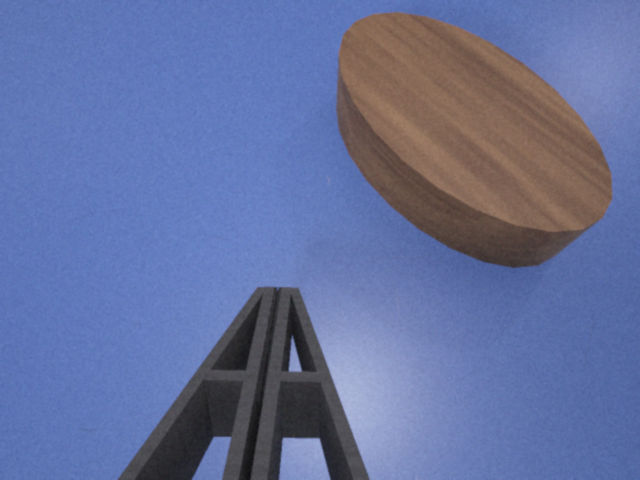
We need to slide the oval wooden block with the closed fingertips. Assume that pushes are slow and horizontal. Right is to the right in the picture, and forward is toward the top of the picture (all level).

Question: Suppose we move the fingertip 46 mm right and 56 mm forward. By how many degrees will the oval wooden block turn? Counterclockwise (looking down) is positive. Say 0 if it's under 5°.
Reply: -25

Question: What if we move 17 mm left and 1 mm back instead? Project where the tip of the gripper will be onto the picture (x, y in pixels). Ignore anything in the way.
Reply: (203, 312)

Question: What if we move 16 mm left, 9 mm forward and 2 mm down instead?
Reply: (211, 271)
